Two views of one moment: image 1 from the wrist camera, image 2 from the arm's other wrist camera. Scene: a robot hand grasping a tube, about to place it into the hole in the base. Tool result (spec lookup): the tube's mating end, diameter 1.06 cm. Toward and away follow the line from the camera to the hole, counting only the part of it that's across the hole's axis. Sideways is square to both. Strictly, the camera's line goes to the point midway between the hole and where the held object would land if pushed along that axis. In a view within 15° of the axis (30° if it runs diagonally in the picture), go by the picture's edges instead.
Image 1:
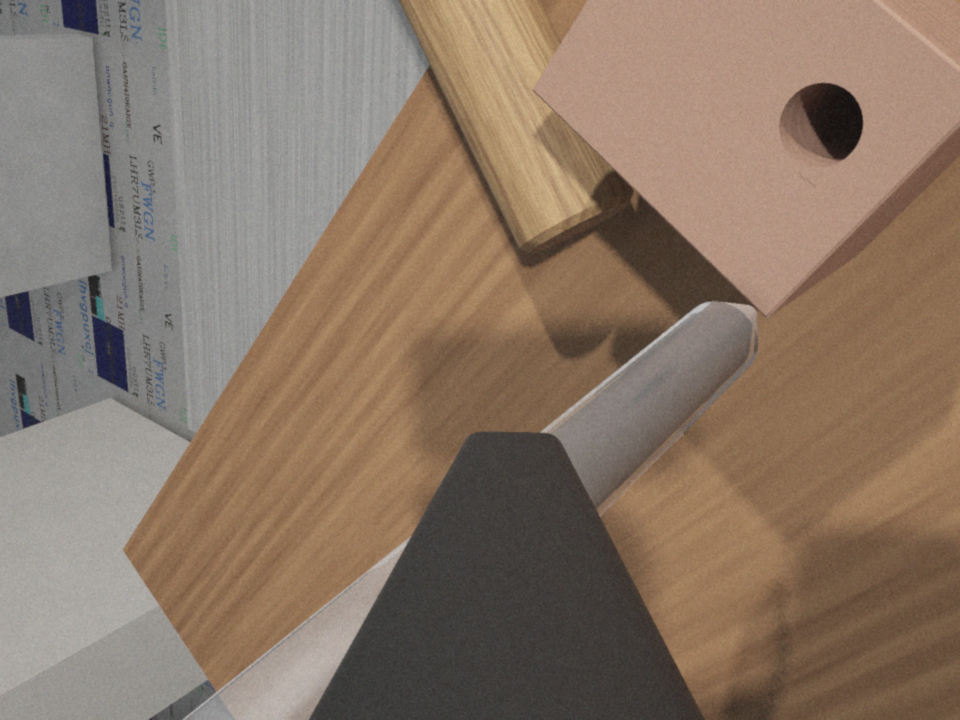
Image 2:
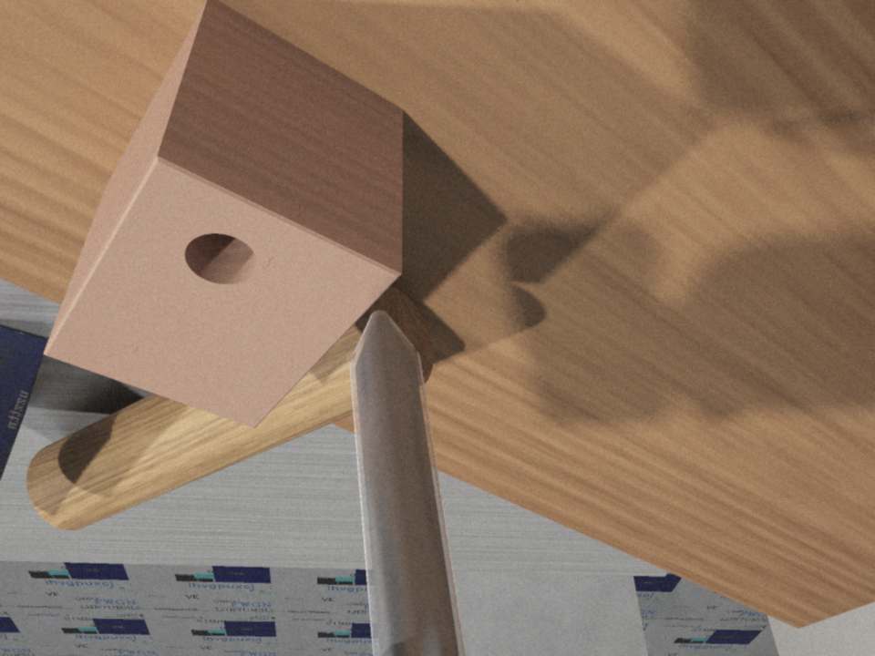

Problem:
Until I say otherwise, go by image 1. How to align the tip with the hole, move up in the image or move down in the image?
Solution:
Up

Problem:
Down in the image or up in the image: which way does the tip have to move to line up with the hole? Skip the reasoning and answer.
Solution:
Up
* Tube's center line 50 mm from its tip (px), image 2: (416, 629)
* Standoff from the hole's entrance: 9.3 mm
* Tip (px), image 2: (379, 316)
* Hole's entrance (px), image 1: (820, 125)
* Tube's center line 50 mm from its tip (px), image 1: (557, 484)
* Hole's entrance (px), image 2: (221, 259)

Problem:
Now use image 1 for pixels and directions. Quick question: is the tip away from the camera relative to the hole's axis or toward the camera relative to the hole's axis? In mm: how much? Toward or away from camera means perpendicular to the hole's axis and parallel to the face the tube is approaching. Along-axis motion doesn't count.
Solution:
Away, 17.3 mm
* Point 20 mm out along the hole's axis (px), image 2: (200, 356)
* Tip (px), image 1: (747, 313)
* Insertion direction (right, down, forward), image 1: [0.60, -0.29, 0.75]
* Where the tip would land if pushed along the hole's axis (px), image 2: (380, 274)
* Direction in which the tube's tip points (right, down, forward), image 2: [-0.13, -0.74, 0.65]

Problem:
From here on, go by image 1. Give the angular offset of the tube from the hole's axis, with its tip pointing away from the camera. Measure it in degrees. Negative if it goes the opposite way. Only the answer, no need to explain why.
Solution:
-4

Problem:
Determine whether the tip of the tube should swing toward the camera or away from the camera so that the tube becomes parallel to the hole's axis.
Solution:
Away
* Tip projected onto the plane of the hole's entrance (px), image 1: (771, 298)
